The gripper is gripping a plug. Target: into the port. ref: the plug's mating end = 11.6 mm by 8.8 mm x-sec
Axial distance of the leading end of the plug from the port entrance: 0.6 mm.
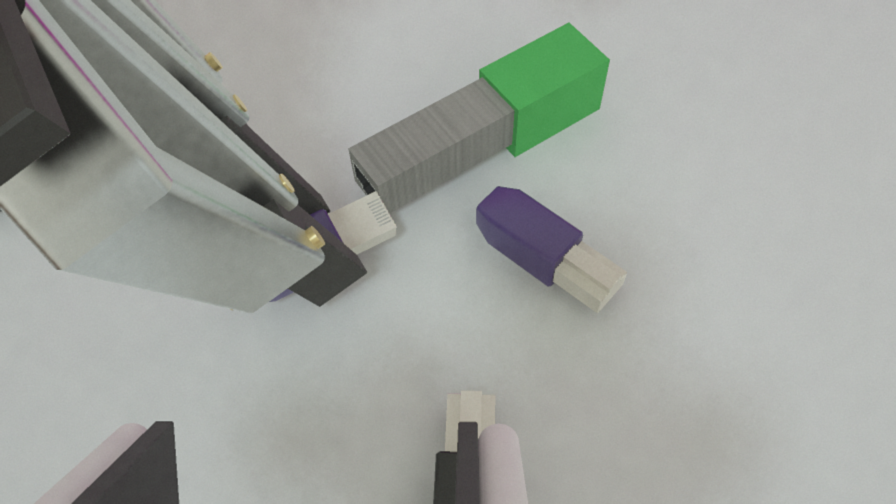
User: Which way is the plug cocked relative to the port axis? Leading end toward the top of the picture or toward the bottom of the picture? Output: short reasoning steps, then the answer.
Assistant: Leading end at (386, 213)
10 mm back along its center line: (353, 229)
If it were straight, that would be at (354, 231)
The difference has a component of 2.4 px toward the top of the picture
At about 3.73 px/mm, that's 2.4 / 3.73 = 0.6 mm
Its tail end leans asin(0.6 / 10) = 3° that way, so its leading end points toward the bottom of the picture
Answer: Down
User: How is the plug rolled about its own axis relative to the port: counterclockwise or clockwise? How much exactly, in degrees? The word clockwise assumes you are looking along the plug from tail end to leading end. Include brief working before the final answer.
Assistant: Across its leading end, its midline runs from (376, 195) to (396, 231)
Matched to the port, that would run from (376, 198) to (396, 228)
So it's rolled about 13° clockwise
Answer: 13 deg clockwise
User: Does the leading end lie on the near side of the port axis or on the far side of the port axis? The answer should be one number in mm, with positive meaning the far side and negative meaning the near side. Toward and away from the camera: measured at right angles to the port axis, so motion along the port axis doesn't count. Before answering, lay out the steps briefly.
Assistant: Leading end at (386, 213), port at (365, 183)
Gap along the axis ≈ 0.6 mm
Pushed straight in, it lands at (388, 212)
Its miss has a component of 5.5 px to the near side
Scale that way ≈ 0.85 px/mm
Offset = 5.5 / 0.85 = 6.5 mm
Answer: -6.5
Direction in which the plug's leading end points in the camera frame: [0.87, -0.44, 0.24]
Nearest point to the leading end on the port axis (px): (363, 184)
